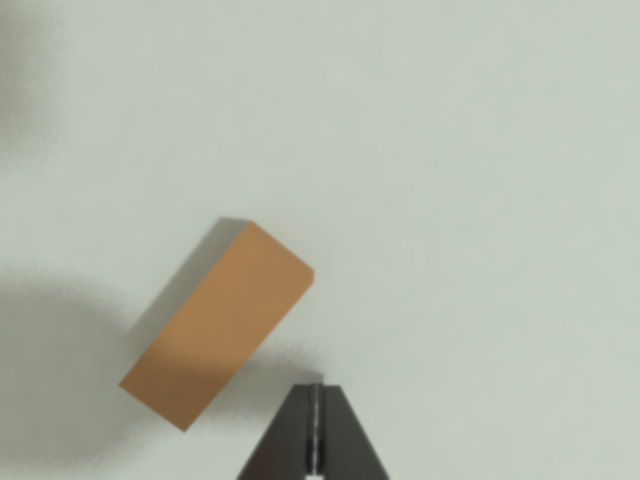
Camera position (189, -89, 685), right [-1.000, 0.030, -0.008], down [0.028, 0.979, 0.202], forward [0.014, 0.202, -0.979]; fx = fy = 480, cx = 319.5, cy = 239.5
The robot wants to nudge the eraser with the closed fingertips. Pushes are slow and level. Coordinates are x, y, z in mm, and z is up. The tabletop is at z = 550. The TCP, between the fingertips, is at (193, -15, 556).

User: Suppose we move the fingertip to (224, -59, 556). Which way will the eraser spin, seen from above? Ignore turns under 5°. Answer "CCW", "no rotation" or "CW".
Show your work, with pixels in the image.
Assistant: The push goes from (316, 399) to (198, 257).
In the image, it goes mostly up.
The center of mass is at (218, 326).
The push's line passes right of the center of mass.
Pushing up, right of the center of mass, turns it counterclockwise.
Answer: CCW
